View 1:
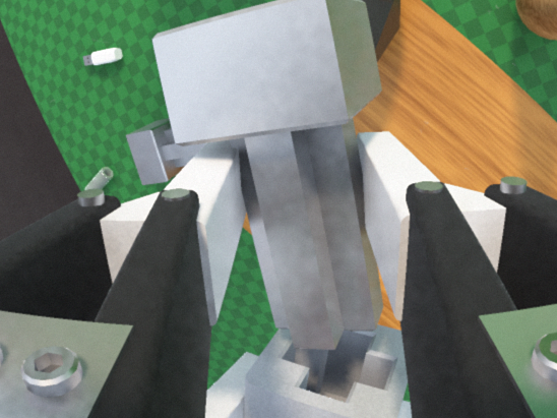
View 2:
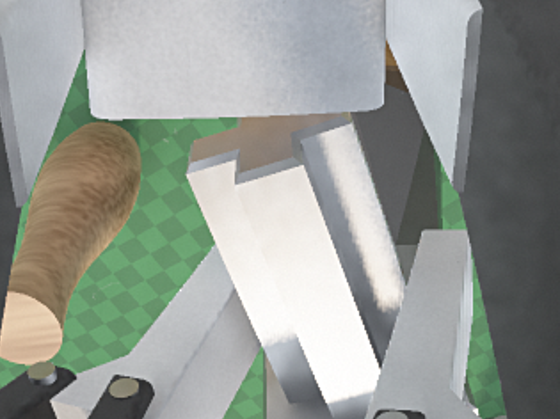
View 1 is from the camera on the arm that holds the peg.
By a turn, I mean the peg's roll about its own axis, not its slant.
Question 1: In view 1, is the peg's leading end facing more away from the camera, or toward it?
Away

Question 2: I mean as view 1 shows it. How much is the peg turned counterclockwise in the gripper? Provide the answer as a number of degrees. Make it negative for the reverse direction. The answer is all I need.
-20

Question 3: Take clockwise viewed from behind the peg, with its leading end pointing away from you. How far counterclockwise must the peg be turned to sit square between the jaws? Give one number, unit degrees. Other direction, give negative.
20
